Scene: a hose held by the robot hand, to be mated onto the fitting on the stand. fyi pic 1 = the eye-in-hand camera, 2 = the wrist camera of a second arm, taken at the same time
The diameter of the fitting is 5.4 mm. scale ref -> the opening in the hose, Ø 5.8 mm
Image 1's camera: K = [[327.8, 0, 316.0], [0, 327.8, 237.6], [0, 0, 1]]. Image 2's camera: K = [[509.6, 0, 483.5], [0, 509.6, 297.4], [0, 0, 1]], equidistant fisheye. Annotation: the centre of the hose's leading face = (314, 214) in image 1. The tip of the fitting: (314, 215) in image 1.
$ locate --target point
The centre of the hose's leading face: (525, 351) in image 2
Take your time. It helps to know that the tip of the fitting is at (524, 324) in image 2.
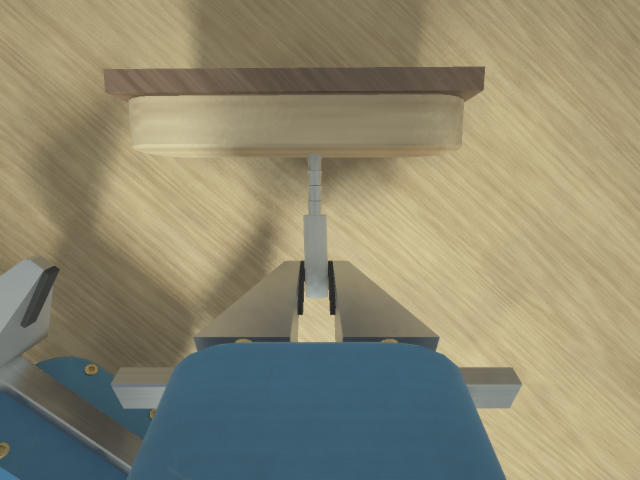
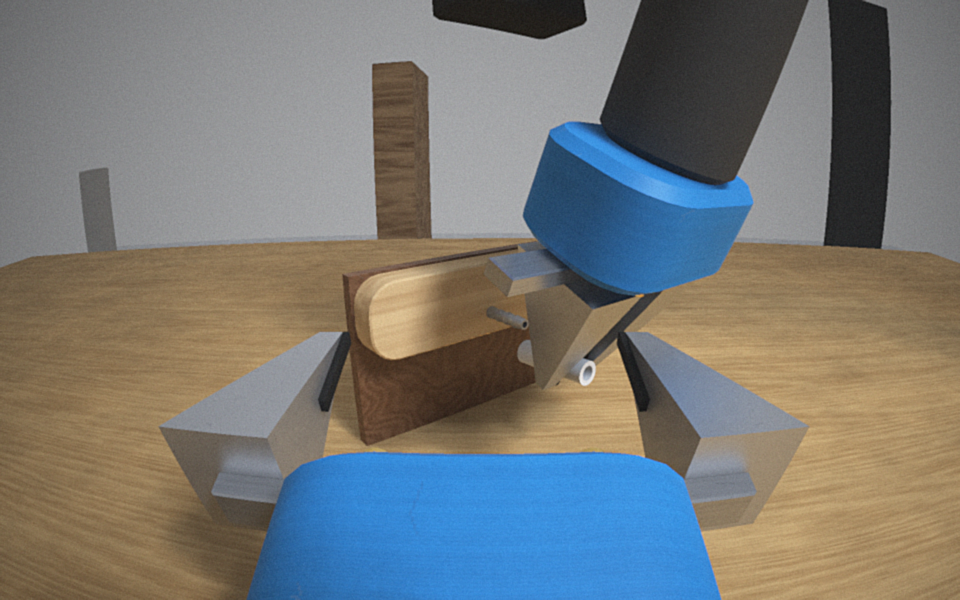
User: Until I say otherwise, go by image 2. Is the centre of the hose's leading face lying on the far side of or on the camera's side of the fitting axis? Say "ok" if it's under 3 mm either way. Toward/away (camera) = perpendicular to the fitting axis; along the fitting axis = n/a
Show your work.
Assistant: Image 2: leading end at (525, 351), fitting at (524, 324)
Image 1: leading end at (314, 214), fitting at (314, 215)
Let g be the gap along the axis, d the offset away from image 2's camera, and s the offset downward in image 2
s ≈ 9.8 mm
In image 2 it looks 3.9 mm out along the axis: 0.73 g + 0.68 d - 0.02 s = 3.9
In image 1 it looks -0.2 mm out along the axis: 1.0 g - 0.03 d - 0.06 s = -0.2
Solving: g = 0.6 mm, d = 5.4 mm
=> Far side
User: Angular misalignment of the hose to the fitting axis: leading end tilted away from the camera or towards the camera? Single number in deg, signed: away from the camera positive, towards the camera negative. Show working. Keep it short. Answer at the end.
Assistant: If it were straight, the hose would be seen about 48° from end-on
It's seen about 48° from end-on
Its rear end leans 48 - 48 = 0°
=> 0
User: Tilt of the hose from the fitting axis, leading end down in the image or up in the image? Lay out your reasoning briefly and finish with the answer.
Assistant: Leading end at (525, 351)
30 mm back along its center line: (582, 371)
If it were straight, that would be at (580, 374)
The difference has a component of 3.3 px up in the image
At about 2.73 px/mm, that's 3.3 / 2.73 = 1.2 mm
Its rear end leans asin(1.2 / 30) = 2° that way, so its leading end points down in the image
=> Down
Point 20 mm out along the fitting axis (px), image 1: (314, 269)
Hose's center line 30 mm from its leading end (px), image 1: (317, 289)
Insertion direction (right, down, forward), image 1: [0.00, -0.99, -0.14]
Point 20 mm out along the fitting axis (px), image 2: (561, 338)
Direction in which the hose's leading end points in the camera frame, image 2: [-0.65, -0.18, 0.74]
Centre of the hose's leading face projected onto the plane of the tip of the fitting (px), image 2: (524, 350)
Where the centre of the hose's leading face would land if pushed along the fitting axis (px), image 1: (314, 213)
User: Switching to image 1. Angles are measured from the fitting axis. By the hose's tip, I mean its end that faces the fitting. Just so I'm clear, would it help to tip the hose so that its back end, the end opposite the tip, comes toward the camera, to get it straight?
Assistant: No
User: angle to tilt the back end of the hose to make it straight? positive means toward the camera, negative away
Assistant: -2°
